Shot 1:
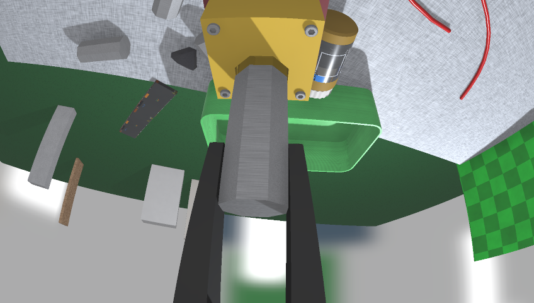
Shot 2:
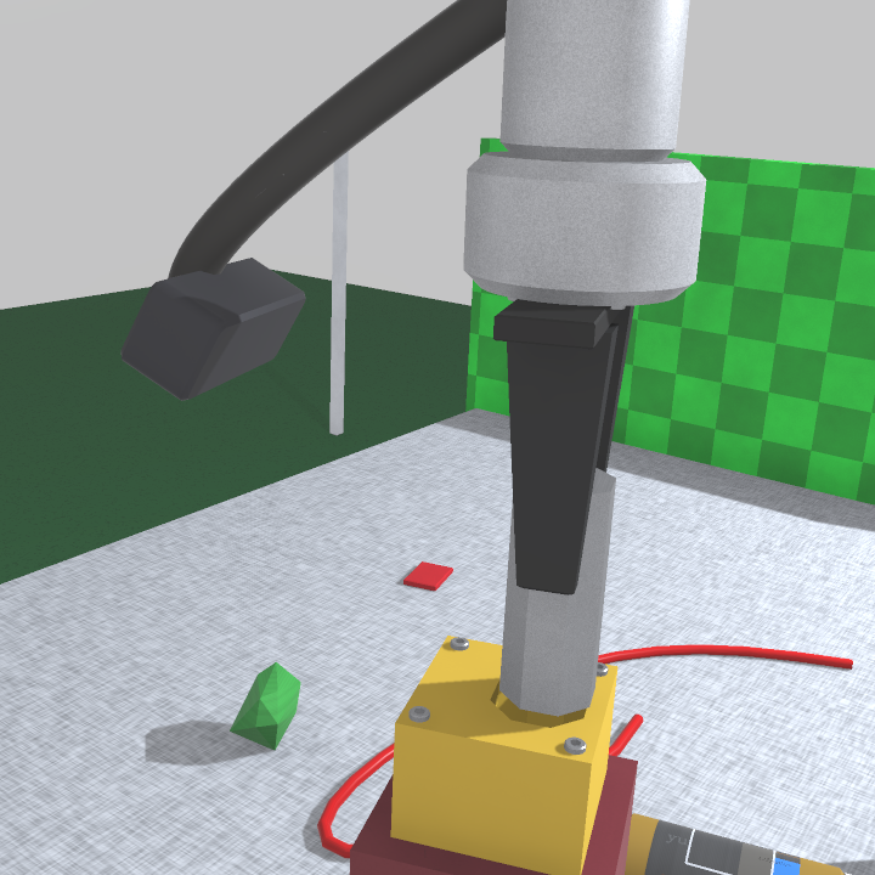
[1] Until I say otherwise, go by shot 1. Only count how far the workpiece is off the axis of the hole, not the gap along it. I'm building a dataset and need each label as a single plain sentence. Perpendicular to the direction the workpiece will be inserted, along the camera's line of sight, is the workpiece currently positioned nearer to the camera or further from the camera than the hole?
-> It is positioned further from the camera.
